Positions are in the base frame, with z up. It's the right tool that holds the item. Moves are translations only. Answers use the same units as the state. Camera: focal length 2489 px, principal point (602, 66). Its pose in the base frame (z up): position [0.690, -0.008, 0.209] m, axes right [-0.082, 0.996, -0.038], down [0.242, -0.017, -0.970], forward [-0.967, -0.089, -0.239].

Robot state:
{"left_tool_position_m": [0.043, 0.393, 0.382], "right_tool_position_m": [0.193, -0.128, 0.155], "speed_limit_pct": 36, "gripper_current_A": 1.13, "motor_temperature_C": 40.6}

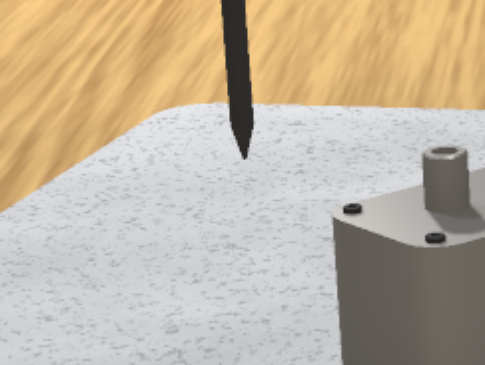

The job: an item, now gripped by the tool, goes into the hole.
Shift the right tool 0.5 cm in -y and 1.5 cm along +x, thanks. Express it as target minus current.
[0.015, -0.005, 0.000]
